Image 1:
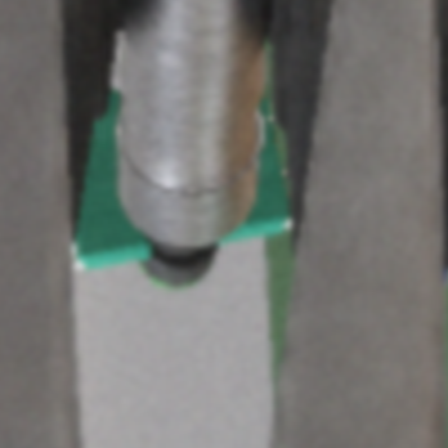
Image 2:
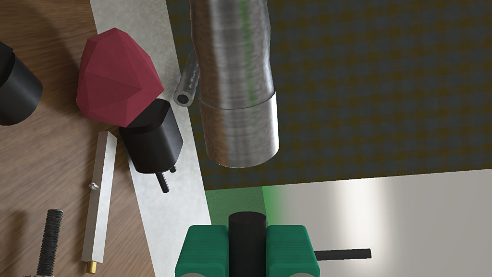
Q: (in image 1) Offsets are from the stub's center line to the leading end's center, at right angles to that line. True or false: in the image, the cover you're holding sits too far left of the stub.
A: False

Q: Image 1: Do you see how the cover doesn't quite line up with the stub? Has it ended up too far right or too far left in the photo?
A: It's ended up too far right.

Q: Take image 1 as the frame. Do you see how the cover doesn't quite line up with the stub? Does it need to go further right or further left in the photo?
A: It needs to go further left.

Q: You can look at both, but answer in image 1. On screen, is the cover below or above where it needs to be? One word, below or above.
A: above

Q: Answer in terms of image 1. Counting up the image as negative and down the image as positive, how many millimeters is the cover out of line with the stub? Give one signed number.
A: -1.4 mm

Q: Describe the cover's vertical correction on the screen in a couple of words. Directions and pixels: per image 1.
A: Move it down

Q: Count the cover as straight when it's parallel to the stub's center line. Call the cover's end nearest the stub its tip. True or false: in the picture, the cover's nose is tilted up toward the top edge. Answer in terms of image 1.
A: False

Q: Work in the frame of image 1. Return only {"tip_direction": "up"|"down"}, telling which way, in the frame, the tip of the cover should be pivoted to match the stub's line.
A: {"tip_direction": "up"}

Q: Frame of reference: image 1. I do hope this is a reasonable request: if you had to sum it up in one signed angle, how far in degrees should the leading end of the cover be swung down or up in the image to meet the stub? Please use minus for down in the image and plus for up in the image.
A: +21°
